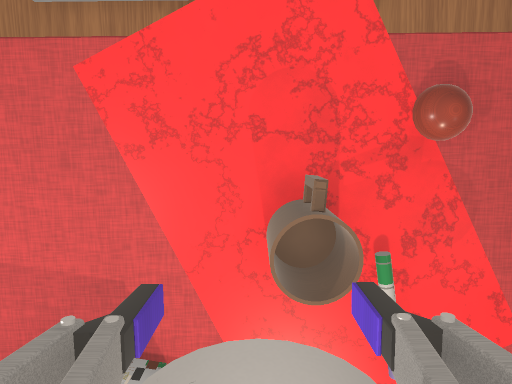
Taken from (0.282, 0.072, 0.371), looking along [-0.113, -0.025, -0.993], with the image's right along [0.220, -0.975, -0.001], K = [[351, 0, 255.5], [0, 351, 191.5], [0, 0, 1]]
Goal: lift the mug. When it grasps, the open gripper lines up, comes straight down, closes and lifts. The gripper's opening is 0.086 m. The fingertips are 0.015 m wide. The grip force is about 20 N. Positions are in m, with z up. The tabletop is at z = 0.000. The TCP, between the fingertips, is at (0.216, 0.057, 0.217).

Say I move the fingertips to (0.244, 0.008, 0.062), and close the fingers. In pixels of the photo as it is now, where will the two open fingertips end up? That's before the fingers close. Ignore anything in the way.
(268, 209) and (364, 208)

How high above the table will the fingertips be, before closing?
0.062 m

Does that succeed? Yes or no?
Yes
